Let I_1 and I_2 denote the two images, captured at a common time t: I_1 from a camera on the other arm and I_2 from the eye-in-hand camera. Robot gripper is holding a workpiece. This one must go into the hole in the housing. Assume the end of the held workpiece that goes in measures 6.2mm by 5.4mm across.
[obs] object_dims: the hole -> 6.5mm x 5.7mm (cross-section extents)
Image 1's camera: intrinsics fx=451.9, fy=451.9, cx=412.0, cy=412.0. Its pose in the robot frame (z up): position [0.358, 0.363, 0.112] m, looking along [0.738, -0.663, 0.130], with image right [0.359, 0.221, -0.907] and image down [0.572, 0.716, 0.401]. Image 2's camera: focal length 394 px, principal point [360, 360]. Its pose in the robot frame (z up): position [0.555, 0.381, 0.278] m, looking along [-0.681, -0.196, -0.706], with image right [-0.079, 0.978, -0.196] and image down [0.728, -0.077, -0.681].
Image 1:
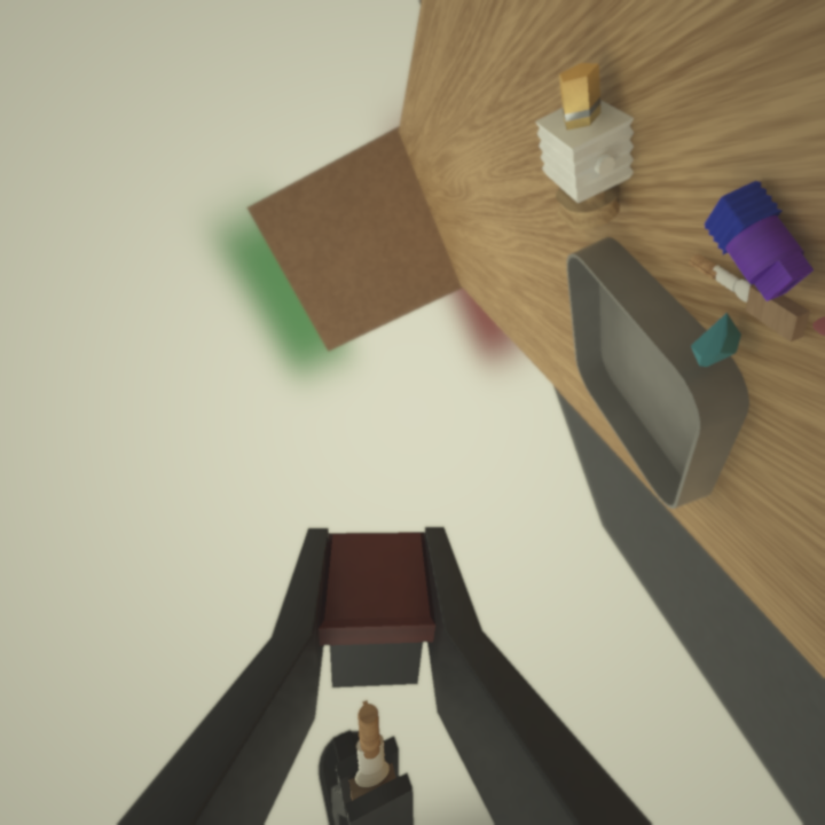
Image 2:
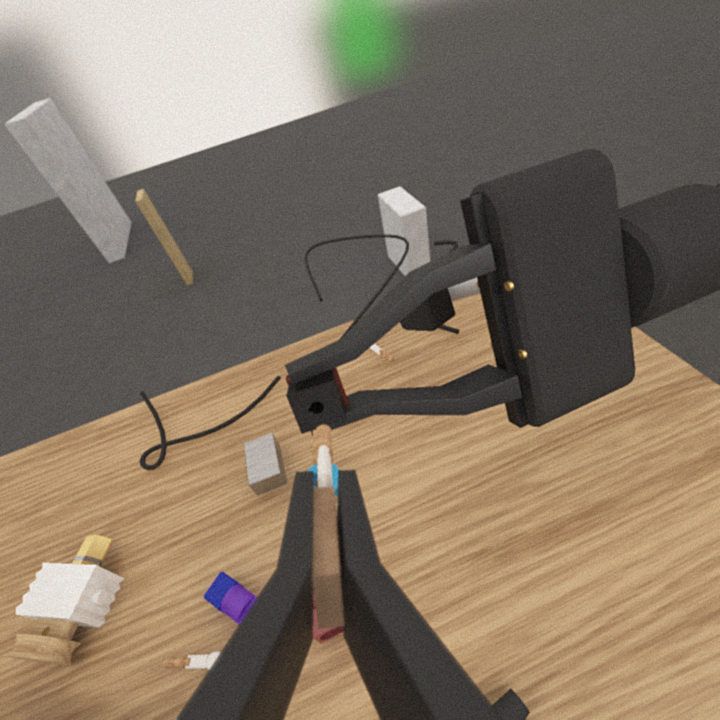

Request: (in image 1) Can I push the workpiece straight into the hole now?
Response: Not yet. Tilt the workpiece's tail end 3 degrees to the left, pivoting on its leading end. Twist it 15 degrees anticlockwise, as seen from its tail end. Shift the workpiece 1 mm to the right and 3 mm further from the camera. Then push it straight in.
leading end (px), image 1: [368, 713]
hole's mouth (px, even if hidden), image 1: [375, 641]
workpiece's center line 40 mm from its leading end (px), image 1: [373, 780]
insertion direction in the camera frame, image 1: [0.06, -0.85, -0.52]
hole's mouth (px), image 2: [316, 407]
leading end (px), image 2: [323, 430]
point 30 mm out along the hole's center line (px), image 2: [315, 443]
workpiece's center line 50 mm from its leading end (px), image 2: [326, 539]
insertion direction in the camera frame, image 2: [-0.09, -0.28, 0.96]
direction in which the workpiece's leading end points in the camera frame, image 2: [-0.10, -0.32, 0.94]
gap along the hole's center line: 25 mm
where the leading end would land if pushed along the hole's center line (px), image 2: [323, 402]
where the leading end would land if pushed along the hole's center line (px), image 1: [369, 655]
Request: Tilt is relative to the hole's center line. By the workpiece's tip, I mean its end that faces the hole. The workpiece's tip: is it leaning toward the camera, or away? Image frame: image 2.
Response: toward
